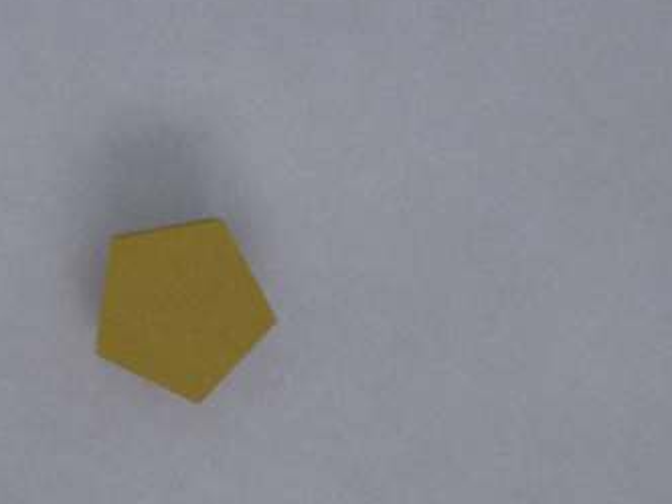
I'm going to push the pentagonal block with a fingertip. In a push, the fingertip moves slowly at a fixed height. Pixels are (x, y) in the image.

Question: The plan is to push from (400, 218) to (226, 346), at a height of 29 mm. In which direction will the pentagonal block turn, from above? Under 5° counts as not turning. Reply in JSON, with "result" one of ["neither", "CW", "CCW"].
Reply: {"result": "CW"}
